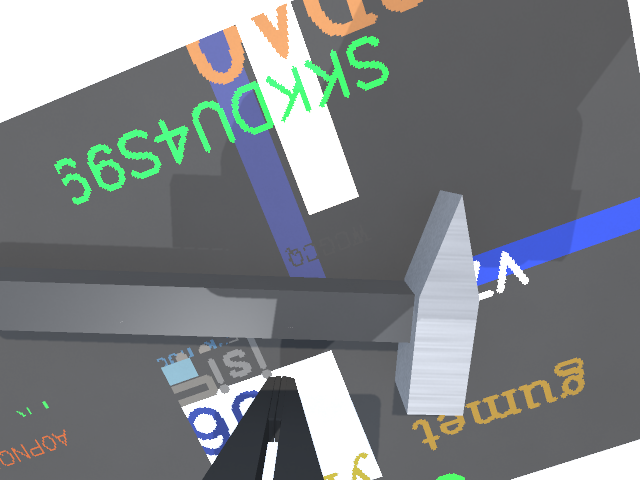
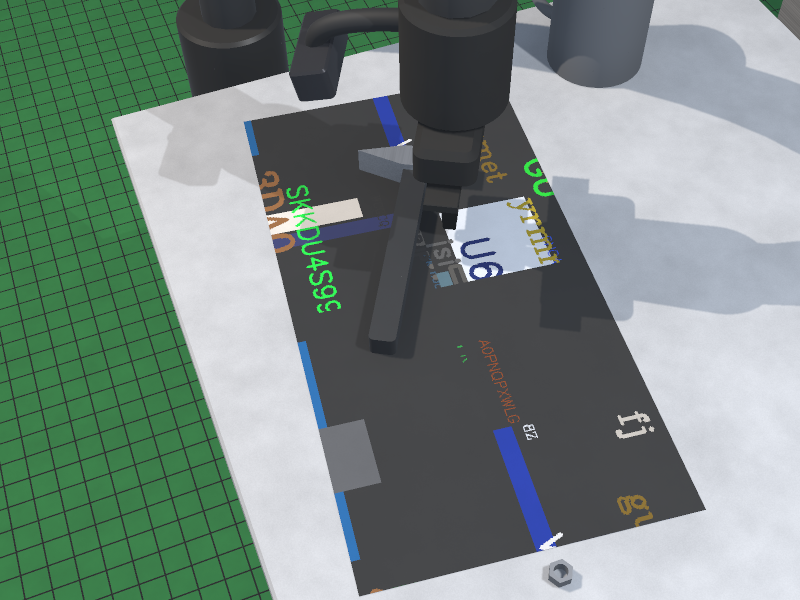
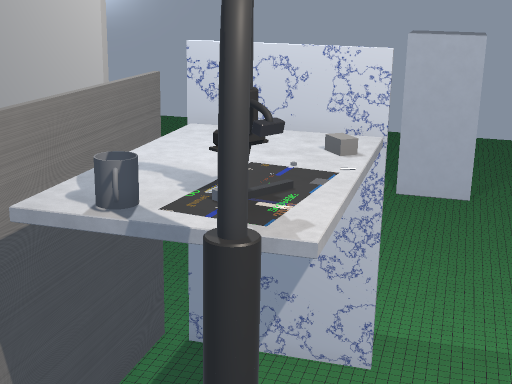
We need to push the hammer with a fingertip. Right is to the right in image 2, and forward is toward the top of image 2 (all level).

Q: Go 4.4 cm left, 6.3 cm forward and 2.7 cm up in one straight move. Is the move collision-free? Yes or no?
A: Yes
